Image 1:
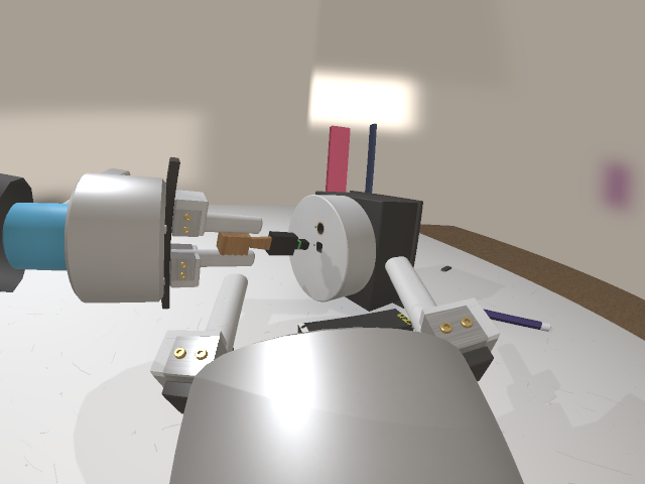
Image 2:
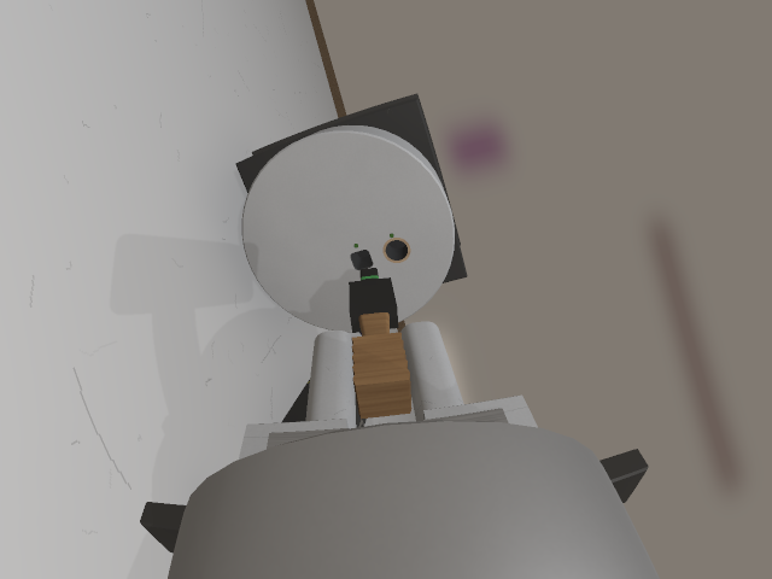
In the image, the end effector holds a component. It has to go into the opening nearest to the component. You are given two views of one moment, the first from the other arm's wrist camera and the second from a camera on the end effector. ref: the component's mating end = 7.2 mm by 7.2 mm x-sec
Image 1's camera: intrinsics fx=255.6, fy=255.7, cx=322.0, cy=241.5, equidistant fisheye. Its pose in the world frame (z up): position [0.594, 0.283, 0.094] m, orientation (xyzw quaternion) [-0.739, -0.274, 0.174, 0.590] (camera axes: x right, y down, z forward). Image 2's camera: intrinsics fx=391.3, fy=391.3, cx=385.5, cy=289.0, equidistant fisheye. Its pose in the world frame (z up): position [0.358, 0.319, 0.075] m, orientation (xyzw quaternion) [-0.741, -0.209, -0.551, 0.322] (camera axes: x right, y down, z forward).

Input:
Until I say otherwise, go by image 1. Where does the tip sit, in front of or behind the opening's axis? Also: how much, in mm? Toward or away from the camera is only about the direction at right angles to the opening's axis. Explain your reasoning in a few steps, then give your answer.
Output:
Image 1: tip at (307, 244), opening at (319, 247)
Image 2: tip at (369, 274), opening at (361, 260)
Let g be the gap along the axis, d the offset away from image 1's camera, and s the offset downward in image 1
s ≈ -3.4 mm
In image 1 it looks 9.6 mm out along the axis: 0.83 g + 0.55 d + 0.01 s = 9.6
In image 2 it looks 5.0 mm out along the axis: 0.42 g - 0.58 d + 0.7 s = 5.0
Solving: g = 13.5 mm, d = -2.9 mm
=> In front, 2.9 mm
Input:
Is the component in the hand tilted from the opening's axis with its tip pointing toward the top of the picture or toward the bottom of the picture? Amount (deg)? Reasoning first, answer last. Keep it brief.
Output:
Tip at (307, 244)
50 mm back along its center line: (250, 242)
If it were straight, that would be at (249, 250)
The difference has a component of 7.8 px toward the top of the picture
At about 1.38 px/mm, that's 7.8 / 1.38 = 5.7 mm
Its back end leans asin(5.7 / 50) = 7° that way, so its tip points toward the bottom of the picture
=> Down, 7 deg
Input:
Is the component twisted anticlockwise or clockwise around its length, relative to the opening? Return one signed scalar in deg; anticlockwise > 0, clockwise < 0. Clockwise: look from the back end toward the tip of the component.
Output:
-14
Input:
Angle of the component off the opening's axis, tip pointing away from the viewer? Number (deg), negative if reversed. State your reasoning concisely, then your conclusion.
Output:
If it were straight, the component would be seen about 59° from end-on
It's seen about 55° from end-on
Its back end leans 59 - 55 = 4° toward the viewer, so its tip points away from the viewer
=> 4
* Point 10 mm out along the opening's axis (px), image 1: (309, 248)
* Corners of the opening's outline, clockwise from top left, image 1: (316, 241), (322, 243), (321, 253), (316, 250)
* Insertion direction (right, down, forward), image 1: [0.82, -0.09, 0.57]
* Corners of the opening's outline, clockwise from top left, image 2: (349, 254), (367, 249), (373, 265), (356, 270)
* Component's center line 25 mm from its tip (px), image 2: (372, 304)
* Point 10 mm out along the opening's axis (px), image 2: (359, 269)
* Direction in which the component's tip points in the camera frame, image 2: [-0.09, -0.47, 0.88]
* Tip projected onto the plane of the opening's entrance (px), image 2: (371, 261)
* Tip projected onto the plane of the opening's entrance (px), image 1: (320, 243)
